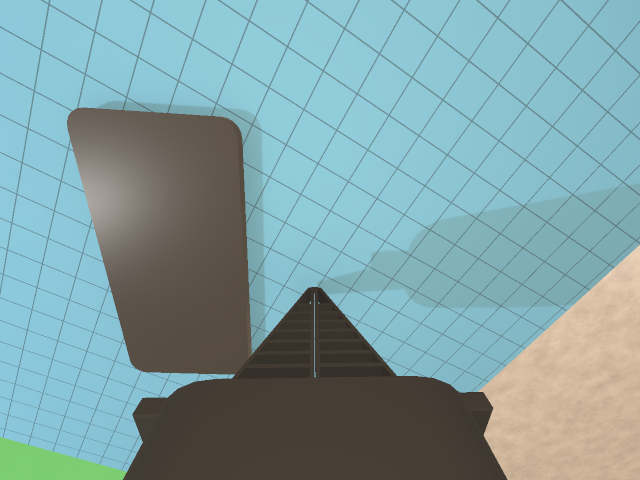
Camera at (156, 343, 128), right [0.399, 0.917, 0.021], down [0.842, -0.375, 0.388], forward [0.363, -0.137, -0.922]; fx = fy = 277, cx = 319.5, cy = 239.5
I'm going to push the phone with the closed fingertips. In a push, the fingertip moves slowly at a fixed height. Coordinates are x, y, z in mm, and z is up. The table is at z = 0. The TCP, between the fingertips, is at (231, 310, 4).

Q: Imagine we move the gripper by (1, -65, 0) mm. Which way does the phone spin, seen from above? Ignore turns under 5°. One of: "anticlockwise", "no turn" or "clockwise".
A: clockwise
